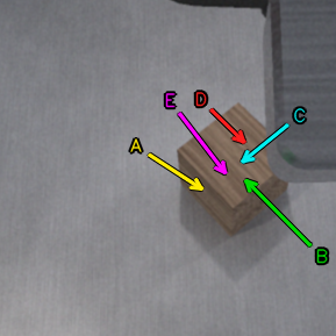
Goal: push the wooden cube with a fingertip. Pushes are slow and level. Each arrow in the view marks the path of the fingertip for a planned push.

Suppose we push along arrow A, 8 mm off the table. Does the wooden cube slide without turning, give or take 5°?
No.
